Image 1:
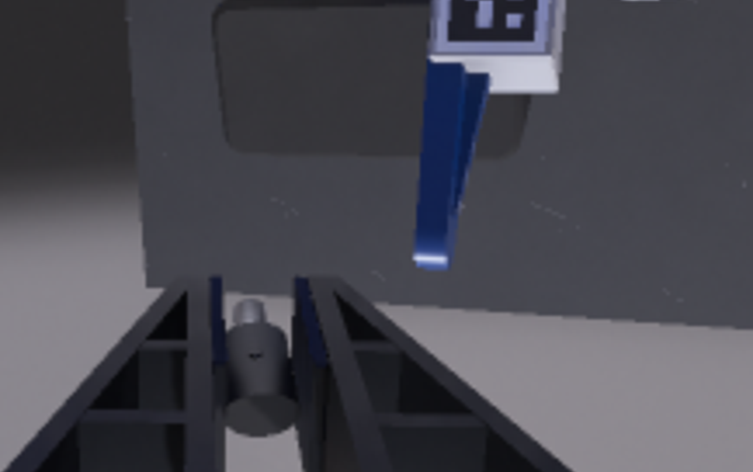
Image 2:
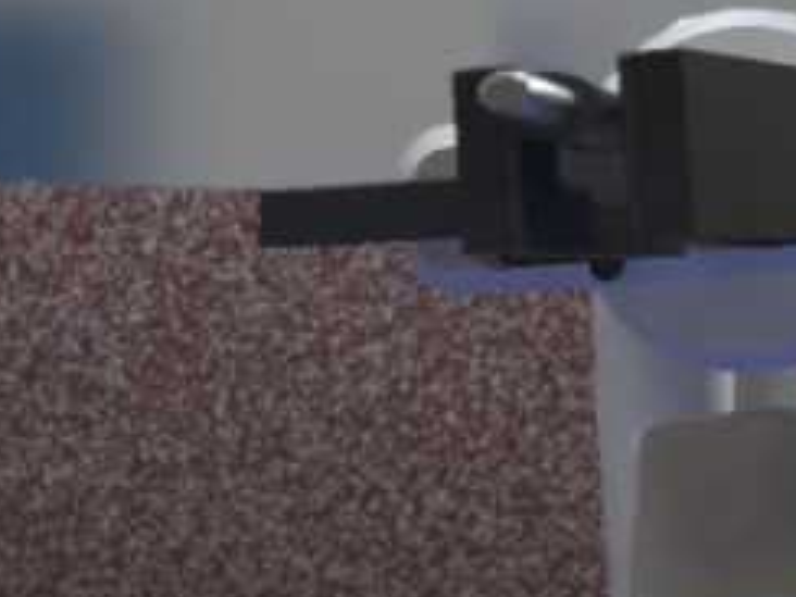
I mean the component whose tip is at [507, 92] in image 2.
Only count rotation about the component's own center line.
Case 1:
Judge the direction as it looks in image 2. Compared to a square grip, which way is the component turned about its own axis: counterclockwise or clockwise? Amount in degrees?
clockwise, 6 degrees
